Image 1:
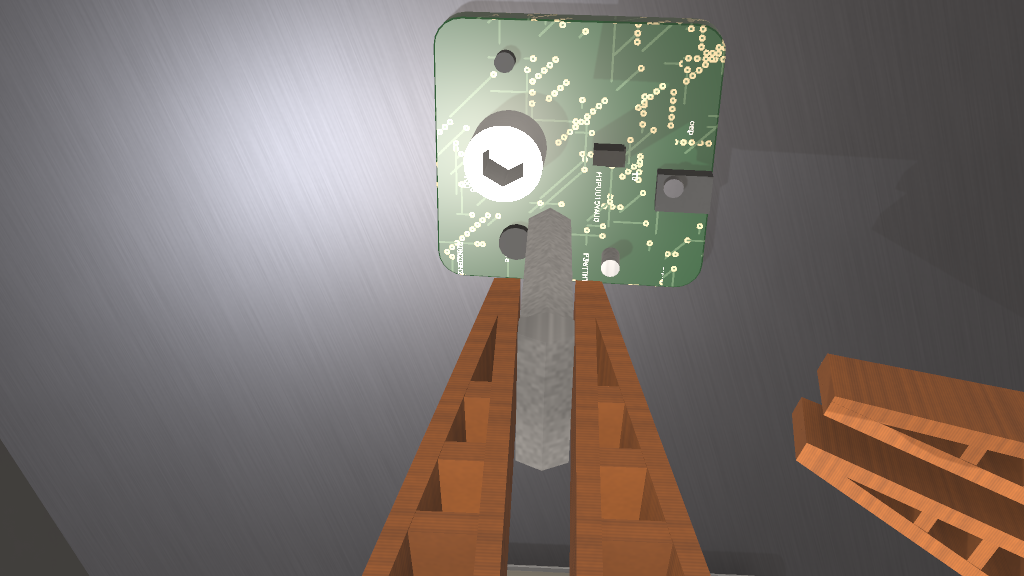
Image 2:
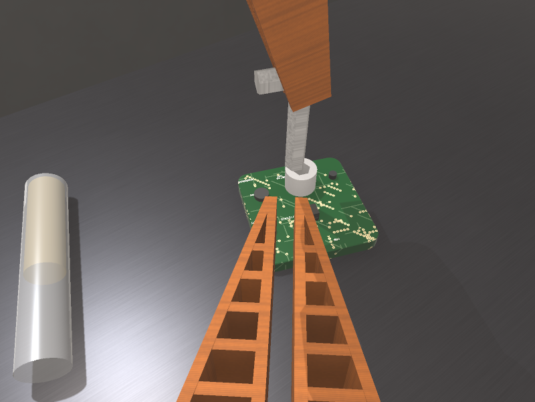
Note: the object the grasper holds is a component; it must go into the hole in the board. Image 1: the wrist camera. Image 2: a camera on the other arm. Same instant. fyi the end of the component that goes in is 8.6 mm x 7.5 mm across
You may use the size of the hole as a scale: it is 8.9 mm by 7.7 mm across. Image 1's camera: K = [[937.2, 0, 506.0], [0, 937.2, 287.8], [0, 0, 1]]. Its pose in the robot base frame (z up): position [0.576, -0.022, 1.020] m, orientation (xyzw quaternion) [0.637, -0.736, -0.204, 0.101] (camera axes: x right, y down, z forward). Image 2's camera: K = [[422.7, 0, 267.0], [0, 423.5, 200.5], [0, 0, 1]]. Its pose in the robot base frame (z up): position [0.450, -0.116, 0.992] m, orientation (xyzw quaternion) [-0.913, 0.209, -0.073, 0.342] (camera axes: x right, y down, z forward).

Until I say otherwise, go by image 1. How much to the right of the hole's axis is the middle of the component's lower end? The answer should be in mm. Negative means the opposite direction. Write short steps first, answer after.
Tip at (549, 229), hole at (502, 164)
Gap along the axis ≈ 13.8 mm
Pushed straight in, it lands at (554, 202)
Its miss has a component of 59.8 px to the right
Scale that way ≈ 5.25 px/mm
Offset = 59.8 / 5.25 = 11.4 mm
So: 11.4

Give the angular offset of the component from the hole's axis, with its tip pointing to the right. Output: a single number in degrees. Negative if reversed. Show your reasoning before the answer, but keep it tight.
Tip at (549, 229)
30 mm back along its center line: (547, 304)
If it were straight, that would be at (535, 303)
The difference has a component of 11.2 px to the right
At about 6.68 px/mm, that's 11.2 / 6.68 = 1.7 mm
Its back end leans asin(1.7 / 30) = 3° that way, so its tip points to the left
So: -3

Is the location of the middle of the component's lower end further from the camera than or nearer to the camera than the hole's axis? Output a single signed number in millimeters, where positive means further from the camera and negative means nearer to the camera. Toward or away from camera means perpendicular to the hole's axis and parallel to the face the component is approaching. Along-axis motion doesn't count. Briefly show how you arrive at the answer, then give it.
Image 1: tip at (549, 229), hole at (502, 164)
Image 2: tip at (294, 164), hole at (301, 168)
Let g be the gap along the axis, d the offset away from image 1's camera, and s the offset to the right in image 1
s ≈ 11.4 mm
In image 1 it looks 7.8 mm out along the axis: 0.33 g + 0.94 d - 0.09 s = 7.8
In image 2 it looks 1.4 mm out along the axis: 0.71 g - 0.1 d - 0.7 s = 1.4
Solving: g = 13.8 mm, d = 4.5 mm
So: 4.5
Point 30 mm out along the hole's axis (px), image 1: (481, 222)
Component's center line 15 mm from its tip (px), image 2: (296, 139)
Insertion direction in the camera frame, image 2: [0.01, 0.65, 0.76]
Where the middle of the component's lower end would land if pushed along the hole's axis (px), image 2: (293, 186)

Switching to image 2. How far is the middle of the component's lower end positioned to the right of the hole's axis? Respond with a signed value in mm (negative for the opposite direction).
-3.1

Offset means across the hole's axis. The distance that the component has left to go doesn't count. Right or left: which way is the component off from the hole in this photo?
It's off to the left.
